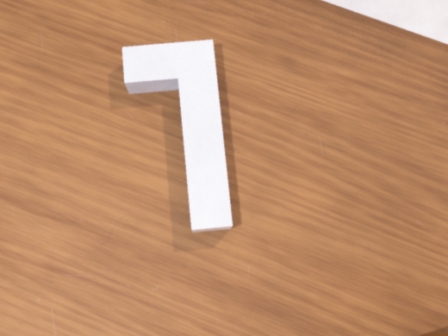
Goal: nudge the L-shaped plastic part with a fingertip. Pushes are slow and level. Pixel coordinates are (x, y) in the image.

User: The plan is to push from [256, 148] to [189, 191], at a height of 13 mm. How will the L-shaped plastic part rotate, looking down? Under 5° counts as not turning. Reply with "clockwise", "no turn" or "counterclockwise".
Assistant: clockwise
